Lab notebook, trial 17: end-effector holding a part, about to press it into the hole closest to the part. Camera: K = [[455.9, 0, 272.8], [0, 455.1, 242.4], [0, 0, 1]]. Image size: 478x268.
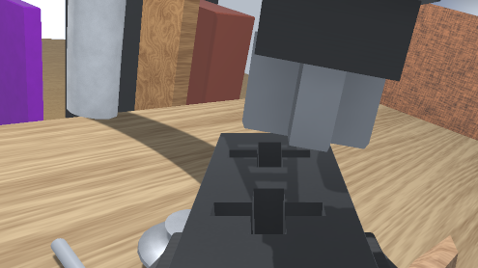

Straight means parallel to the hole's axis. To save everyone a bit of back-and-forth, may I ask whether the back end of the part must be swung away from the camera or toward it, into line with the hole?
Toward
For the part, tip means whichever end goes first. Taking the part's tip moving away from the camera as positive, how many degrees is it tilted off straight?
-3.8°
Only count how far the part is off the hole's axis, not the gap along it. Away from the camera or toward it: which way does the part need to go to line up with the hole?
away
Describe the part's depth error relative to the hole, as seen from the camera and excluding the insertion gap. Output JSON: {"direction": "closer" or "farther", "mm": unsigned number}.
{"direction": "closer", "mm": 2.8}
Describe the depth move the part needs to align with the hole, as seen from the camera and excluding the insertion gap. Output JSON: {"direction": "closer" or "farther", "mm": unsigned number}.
{"direction": "farther", "mm": 2.8}
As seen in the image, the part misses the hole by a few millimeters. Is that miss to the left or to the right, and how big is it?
To the right, 6.8 mm
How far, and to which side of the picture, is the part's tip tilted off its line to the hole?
9.8° to the left
